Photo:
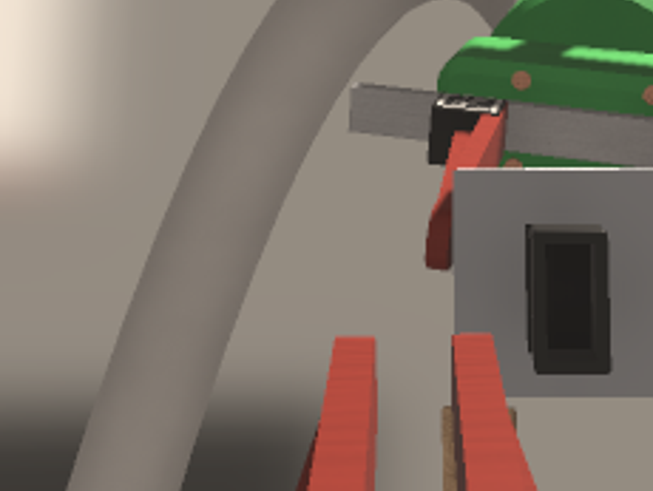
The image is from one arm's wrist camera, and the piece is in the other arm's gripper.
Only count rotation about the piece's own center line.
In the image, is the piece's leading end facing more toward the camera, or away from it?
toward
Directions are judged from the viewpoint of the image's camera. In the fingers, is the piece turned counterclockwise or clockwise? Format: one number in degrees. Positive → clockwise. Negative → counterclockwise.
-7
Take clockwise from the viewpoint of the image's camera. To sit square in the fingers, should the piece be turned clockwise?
yes
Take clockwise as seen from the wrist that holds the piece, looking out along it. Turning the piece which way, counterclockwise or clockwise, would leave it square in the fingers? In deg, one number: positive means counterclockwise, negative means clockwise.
+7
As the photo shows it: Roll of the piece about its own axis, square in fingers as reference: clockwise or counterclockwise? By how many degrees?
7 degrees counterclockwise
